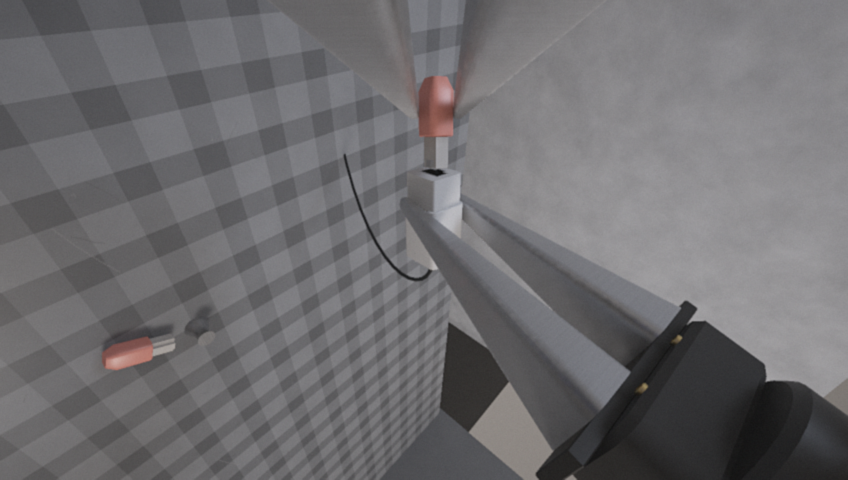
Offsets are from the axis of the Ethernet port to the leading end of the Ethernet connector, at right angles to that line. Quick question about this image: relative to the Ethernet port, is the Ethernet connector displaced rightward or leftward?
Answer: It's displaced rightward.
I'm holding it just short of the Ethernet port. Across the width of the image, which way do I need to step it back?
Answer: To the left.
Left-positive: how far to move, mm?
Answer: 1 mm
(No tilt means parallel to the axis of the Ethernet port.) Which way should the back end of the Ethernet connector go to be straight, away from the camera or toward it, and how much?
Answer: Toward the camera, 12.0 degrees.
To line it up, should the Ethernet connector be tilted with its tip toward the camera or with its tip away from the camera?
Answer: Tilt it 12.0° with its tip away from the camera.
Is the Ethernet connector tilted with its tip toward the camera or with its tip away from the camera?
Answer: It's tilted 12.0° with its tip toward the camera.
